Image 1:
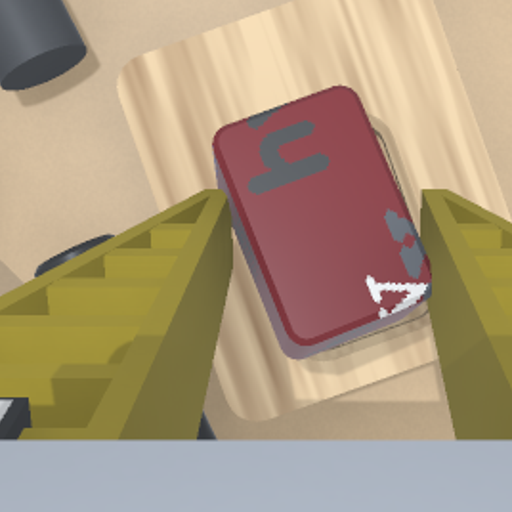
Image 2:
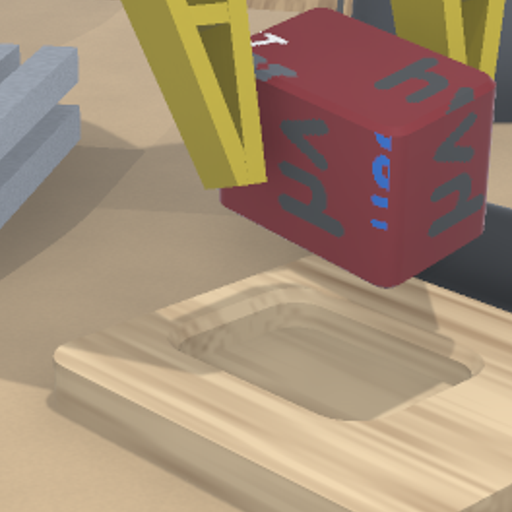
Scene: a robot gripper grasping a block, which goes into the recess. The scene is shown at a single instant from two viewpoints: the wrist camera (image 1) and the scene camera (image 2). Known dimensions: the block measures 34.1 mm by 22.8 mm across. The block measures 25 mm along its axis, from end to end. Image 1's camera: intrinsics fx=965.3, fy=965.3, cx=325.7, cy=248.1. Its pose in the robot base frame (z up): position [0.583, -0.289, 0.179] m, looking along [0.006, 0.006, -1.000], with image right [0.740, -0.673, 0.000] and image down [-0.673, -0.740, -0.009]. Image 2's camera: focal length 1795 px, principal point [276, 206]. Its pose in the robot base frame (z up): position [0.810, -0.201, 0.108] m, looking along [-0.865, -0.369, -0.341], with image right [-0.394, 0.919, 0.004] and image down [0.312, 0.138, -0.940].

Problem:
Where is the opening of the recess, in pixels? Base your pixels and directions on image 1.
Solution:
[340, 236]
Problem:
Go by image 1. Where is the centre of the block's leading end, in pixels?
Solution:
[312, 245]
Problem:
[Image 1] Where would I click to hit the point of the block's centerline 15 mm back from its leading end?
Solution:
[319, 225]
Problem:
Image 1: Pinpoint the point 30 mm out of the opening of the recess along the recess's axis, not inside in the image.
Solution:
[343, 232]
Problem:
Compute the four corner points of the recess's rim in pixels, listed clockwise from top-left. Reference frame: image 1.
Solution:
[235, 163], [375, 113], [445, 310], [305, 360]
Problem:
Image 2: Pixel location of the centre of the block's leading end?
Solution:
[349, 218]
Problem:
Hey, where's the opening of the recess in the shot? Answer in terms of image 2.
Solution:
[323, 349]
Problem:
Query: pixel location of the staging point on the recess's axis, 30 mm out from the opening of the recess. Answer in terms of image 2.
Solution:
[326, 153]
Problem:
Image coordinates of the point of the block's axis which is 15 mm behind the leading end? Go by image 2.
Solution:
[353, 127]
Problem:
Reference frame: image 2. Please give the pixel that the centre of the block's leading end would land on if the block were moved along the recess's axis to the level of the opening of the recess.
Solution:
[347, 338]
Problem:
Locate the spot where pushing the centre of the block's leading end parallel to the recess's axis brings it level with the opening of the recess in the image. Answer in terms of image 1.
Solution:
[314, 246]
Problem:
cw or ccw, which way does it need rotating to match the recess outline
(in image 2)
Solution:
cw
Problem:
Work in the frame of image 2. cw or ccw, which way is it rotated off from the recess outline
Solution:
ccw
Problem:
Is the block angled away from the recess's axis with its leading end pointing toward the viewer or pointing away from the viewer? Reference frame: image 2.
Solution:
away
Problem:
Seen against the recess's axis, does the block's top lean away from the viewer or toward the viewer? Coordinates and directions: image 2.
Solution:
toward
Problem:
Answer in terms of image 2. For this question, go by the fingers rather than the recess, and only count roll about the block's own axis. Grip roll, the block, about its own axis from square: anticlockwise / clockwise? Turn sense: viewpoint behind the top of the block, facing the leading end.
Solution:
anticlockwise
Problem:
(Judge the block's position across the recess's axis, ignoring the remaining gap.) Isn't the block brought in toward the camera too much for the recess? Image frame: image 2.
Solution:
No
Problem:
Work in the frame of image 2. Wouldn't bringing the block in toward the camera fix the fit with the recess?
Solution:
Yes
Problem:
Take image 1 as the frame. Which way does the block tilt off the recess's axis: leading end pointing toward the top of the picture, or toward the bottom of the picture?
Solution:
down
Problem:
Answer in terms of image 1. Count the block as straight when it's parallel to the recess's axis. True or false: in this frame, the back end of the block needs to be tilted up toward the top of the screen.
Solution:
False
